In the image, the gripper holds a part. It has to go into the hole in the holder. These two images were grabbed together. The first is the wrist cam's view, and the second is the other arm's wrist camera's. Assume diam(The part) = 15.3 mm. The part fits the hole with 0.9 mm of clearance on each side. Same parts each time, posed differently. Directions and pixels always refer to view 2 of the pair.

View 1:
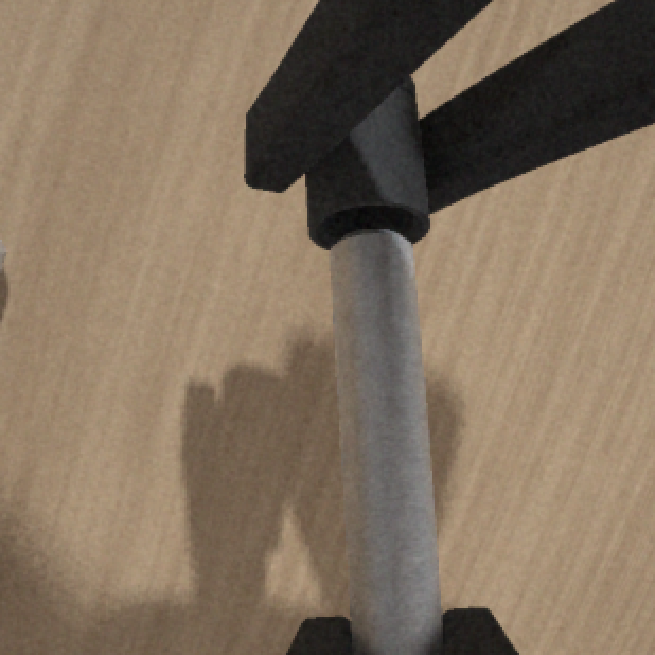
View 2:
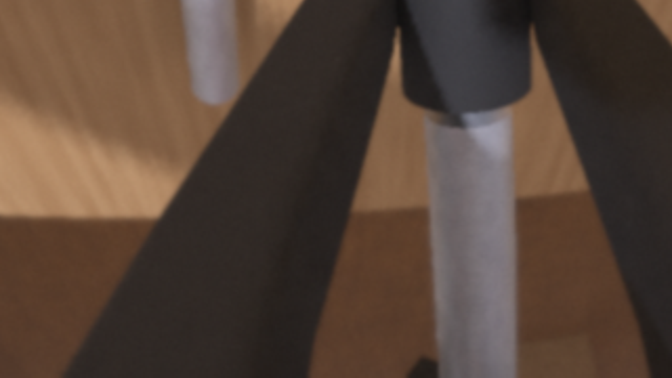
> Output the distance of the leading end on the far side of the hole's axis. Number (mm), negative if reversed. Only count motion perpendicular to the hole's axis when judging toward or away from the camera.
0.0
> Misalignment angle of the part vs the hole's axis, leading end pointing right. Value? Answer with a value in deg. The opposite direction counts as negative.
0
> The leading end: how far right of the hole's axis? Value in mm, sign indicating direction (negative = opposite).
0.0
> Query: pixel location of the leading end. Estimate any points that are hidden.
(467, 98)
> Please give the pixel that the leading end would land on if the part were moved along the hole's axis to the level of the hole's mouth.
(467, 85)

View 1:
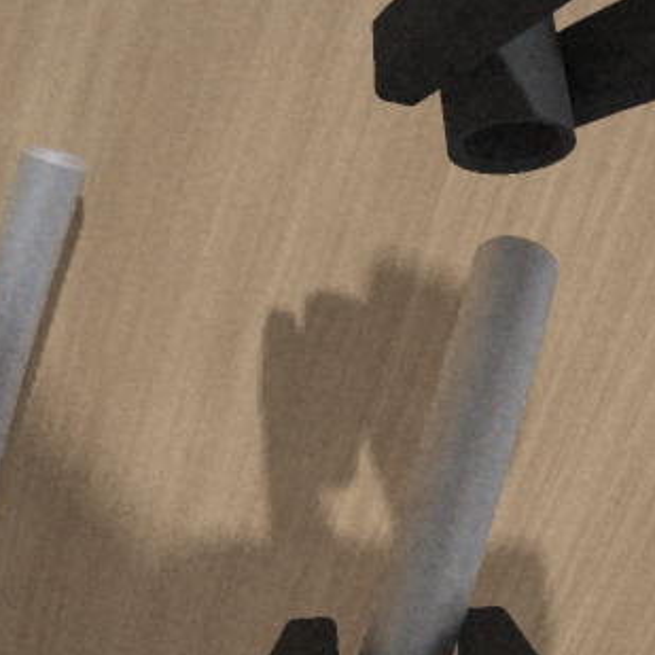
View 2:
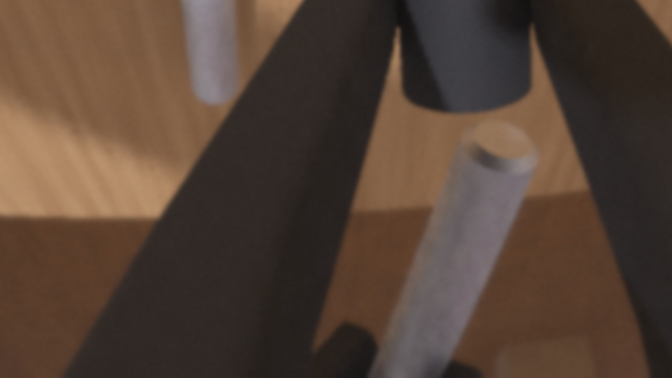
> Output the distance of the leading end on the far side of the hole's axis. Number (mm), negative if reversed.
8.7
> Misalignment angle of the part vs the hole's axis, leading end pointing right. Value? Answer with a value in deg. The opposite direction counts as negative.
18
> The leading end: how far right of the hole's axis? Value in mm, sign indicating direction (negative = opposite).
6.1
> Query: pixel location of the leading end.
(503, 139)
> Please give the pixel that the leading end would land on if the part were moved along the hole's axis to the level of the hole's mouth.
(500, 64)

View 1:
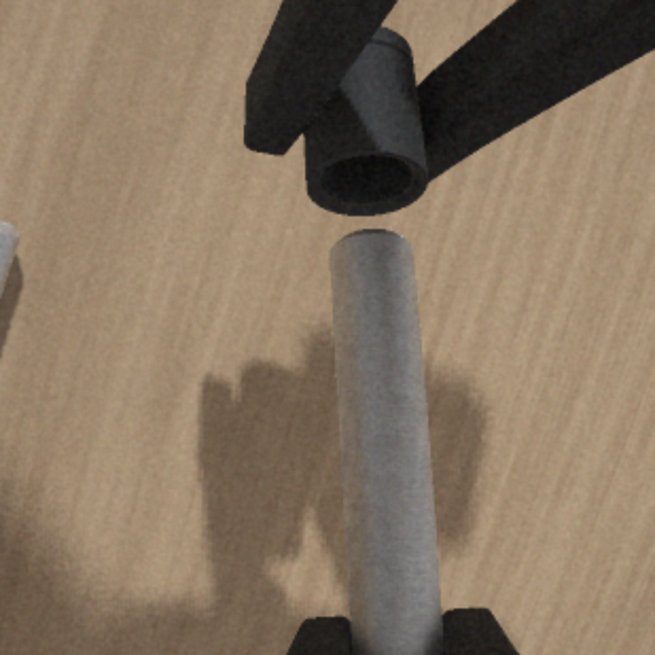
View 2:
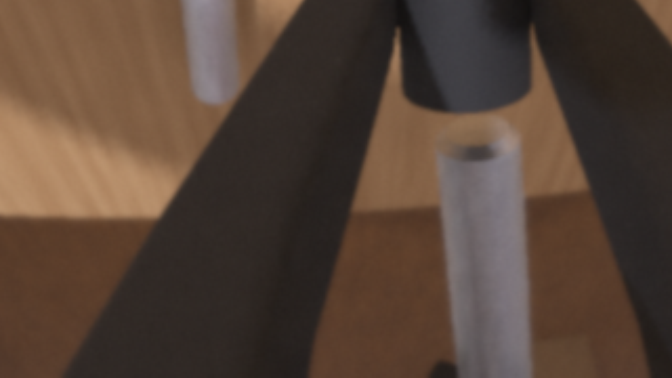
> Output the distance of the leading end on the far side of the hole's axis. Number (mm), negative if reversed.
3.2
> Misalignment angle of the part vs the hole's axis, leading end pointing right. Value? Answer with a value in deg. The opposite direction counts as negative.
-2
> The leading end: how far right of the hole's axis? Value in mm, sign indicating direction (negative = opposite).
1.4
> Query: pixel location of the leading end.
(477, 129)
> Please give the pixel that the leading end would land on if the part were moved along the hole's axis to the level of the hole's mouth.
(474, 78)

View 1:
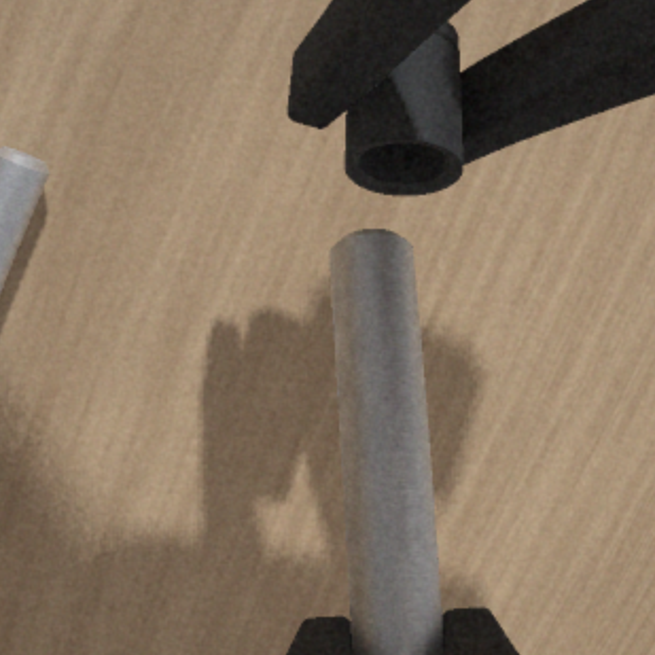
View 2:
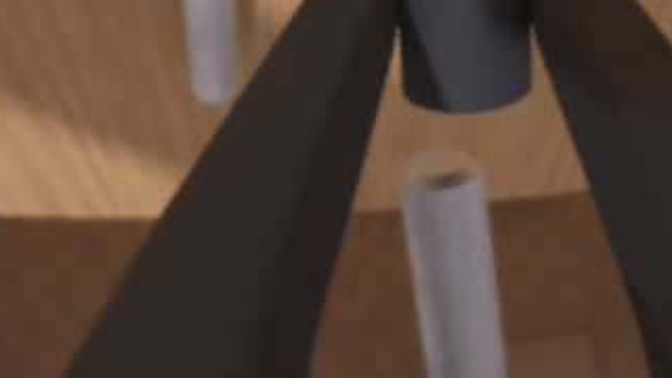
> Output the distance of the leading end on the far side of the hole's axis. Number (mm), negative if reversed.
2.4
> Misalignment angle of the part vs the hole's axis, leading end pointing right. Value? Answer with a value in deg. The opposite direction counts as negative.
-4
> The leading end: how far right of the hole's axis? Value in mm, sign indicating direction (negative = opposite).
-5.6
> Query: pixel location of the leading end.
(438, 161)
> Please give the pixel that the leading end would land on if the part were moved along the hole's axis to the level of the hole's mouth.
(434, 82)

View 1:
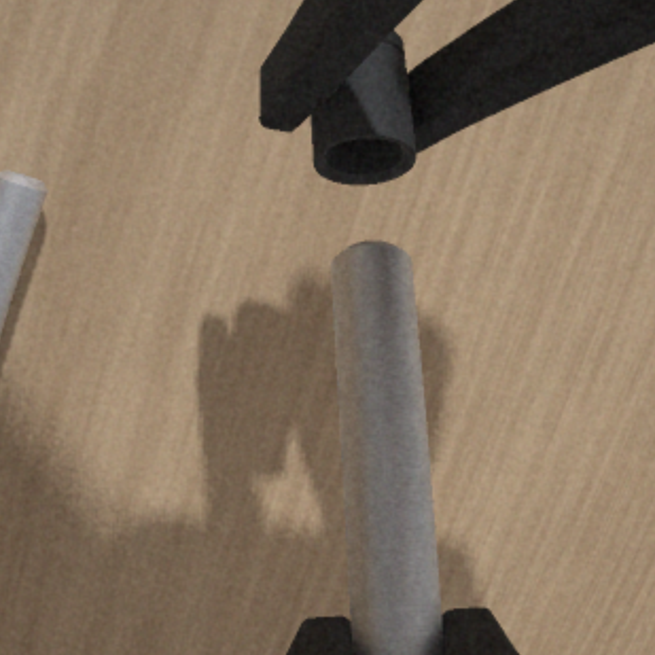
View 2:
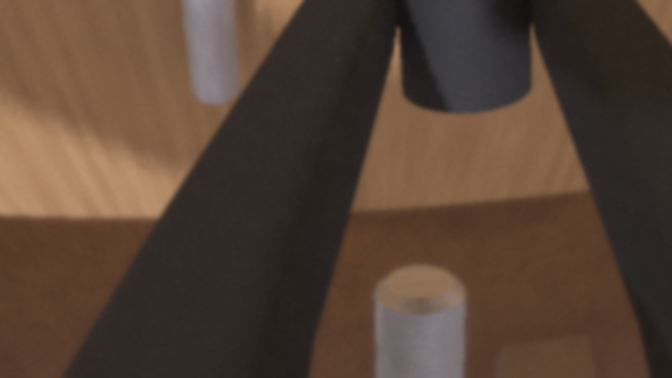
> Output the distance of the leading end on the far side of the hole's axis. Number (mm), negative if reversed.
-14.4
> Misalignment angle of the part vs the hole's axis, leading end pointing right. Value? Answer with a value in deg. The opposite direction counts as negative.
3
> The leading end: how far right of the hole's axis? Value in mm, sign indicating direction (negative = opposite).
-9.7
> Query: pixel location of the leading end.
(420, 281)
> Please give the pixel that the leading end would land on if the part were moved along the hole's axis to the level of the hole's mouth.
(409, 125)
